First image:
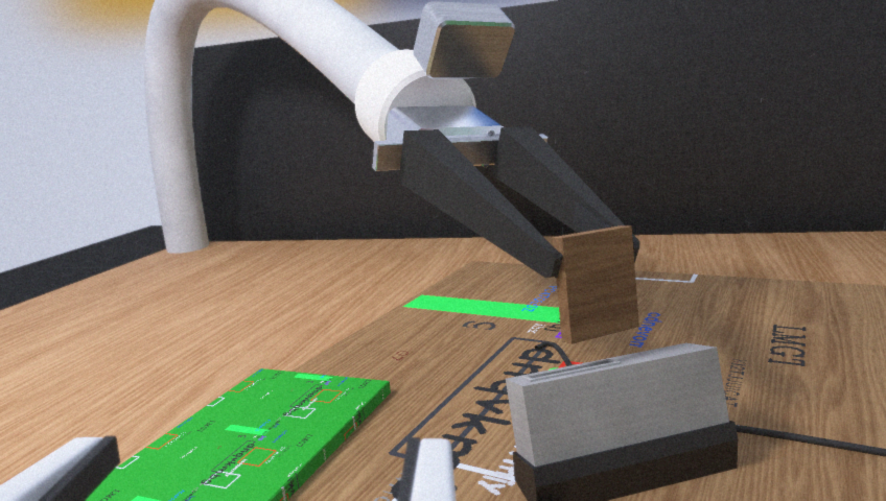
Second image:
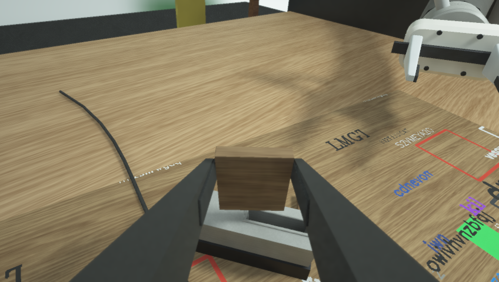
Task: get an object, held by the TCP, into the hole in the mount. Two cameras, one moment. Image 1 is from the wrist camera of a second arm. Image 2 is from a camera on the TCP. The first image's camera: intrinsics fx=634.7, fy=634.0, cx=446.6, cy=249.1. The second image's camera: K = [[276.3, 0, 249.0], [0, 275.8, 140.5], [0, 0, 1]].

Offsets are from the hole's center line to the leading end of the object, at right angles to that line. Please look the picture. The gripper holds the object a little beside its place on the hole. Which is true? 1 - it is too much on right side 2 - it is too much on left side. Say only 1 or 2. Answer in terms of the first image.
1

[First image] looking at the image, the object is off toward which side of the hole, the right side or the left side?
the right side

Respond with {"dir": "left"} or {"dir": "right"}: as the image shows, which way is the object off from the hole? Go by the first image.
{"dir": "right"}

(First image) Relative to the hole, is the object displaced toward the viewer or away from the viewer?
Away from the viewer

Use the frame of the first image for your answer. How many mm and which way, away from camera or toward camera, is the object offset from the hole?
6.3 mm away from the camera.

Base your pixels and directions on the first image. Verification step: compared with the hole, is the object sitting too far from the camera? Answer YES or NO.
YES

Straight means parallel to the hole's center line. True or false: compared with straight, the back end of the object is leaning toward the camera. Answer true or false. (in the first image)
true

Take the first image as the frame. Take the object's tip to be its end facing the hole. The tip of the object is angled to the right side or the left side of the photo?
It is angled to the left side.

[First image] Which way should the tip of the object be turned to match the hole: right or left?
Right
